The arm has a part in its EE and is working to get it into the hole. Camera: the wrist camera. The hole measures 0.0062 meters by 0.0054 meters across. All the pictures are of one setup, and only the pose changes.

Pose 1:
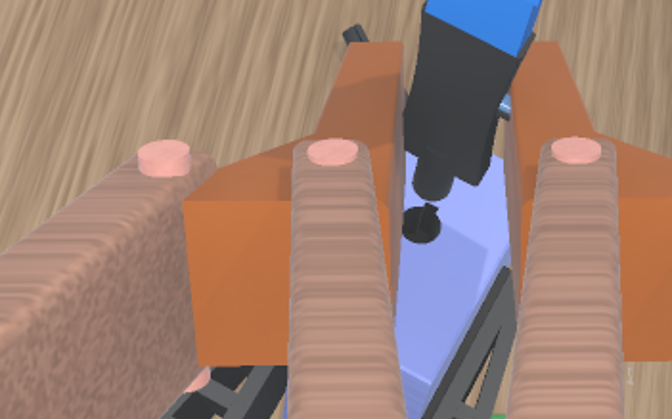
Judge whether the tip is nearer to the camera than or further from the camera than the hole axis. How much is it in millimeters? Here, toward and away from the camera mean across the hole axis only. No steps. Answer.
0.0 mm
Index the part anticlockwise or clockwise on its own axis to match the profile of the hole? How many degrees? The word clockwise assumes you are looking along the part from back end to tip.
0 degrees
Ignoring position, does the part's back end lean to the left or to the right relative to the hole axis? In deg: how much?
0 degrees
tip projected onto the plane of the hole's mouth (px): (420, 225)
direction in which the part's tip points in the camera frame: [-0.18, 0.57, 0.80]

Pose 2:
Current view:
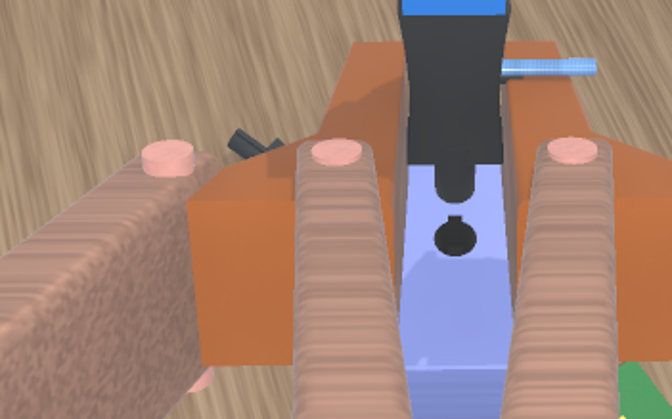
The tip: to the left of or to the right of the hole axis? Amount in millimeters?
0.0 mm
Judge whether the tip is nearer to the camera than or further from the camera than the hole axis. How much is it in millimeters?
0.0 mm
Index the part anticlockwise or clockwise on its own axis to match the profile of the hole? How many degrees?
0 degrees
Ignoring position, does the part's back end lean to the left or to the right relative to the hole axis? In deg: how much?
0 degrees
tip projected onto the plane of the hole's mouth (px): (455, 238)
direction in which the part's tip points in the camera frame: [-0.02, 0.64, 0.77]

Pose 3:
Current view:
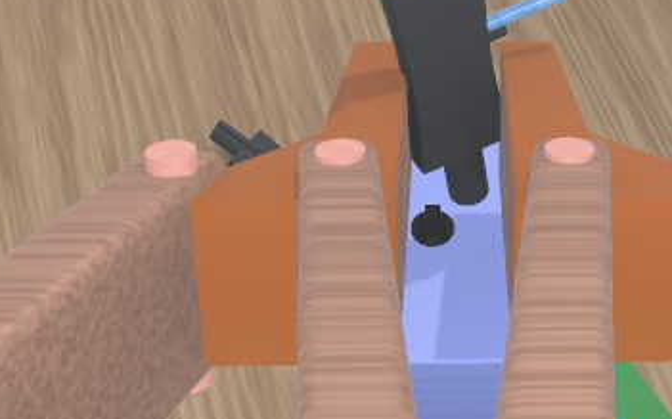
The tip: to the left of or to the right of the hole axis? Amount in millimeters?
right, 4.4 mm
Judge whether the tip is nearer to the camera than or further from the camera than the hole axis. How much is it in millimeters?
further, 0.6 mm
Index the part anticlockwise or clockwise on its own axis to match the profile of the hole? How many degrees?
clockwise, 28 degrees
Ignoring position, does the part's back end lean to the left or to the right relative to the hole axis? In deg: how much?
left, 8 degrees
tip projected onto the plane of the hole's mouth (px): (468, 223)
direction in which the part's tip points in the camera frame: [0.12, 0.78, 0.61]

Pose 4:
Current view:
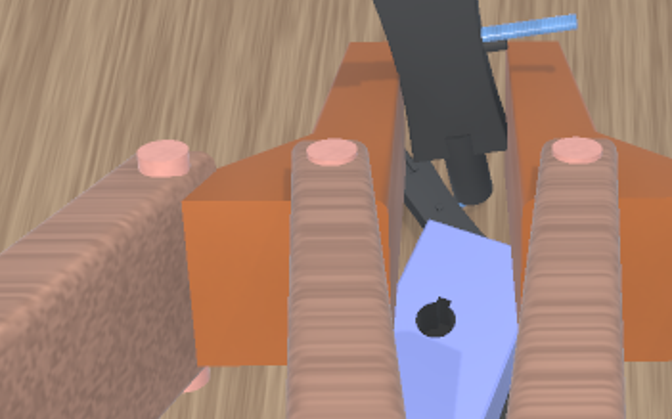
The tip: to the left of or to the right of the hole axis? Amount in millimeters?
right, 5.1 mm
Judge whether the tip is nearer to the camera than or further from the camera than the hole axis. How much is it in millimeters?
further, 0.8 mm
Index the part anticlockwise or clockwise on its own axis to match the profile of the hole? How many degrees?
clockwise, 22 degrees
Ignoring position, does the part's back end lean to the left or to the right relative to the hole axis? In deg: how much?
left, 10 degrees
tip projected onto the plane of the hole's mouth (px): (473, 313)
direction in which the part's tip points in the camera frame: [0.17, 0.79, 0.59]

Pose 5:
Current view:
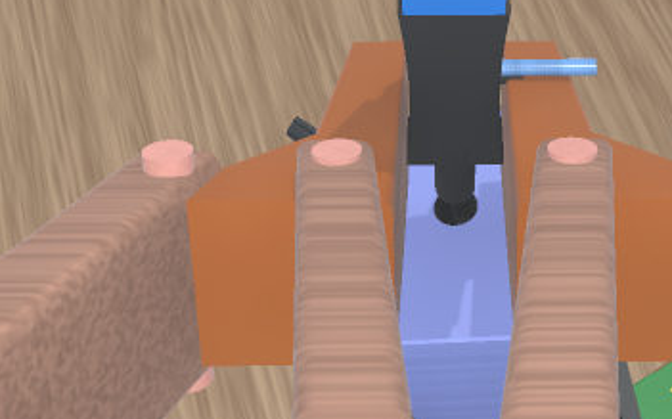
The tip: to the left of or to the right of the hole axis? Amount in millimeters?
right, 0.4 mm
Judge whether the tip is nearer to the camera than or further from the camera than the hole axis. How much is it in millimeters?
further, 1.3 mm
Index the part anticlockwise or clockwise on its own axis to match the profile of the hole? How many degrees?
clockwise, 1 degree
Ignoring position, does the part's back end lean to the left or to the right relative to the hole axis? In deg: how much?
right, 7 degrees
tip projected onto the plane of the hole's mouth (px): (457, 197)
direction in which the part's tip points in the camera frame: [-0.02, 0.64, 0.77]

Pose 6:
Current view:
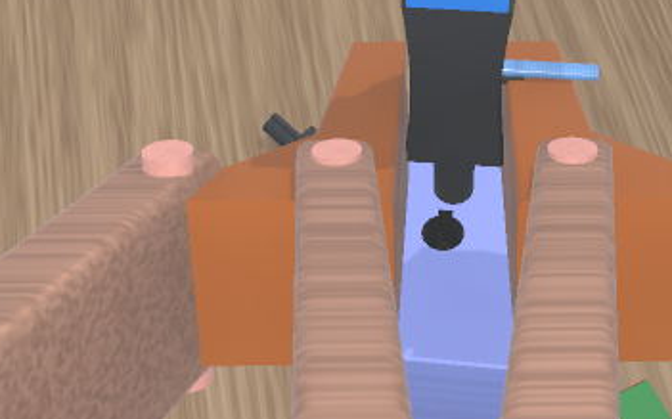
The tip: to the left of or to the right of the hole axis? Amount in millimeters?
right, 1.3 mm
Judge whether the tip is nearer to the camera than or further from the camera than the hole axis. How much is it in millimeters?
nearer, 0.8 mm
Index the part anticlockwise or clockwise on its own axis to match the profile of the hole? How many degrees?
clockwise, 3 degrees
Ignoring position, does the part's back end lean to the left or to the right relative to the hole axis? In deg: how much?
right, 1 degree
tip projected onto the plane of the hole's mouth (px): (453, 238)
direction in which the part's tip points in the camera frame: [-0.04, 0.66, 0.75]
